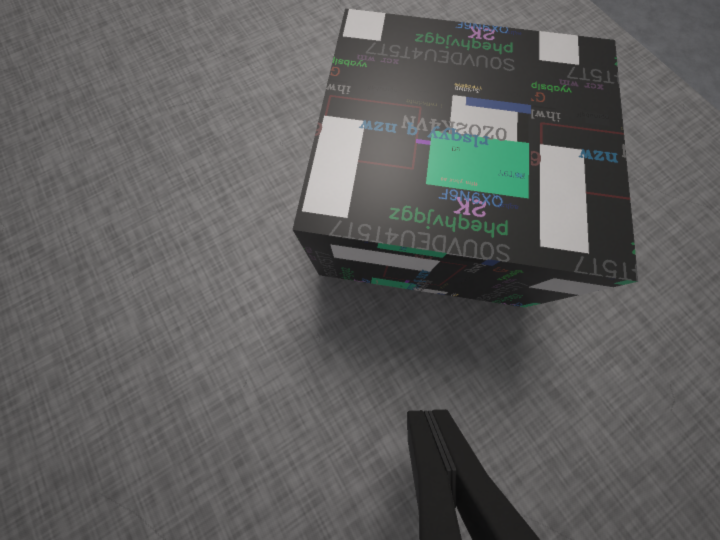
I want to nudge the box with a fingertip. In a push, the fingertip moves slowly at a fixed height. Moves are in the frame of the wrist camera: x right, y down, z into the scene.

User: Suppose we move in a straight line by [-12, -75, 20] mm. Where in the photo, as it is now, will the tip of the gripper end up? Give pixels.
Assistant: [391, 239]

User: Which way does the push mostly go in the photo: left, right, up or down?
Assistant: up

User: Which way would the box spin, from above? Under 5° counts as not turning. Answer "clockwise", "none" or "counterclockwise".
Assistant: clockwise
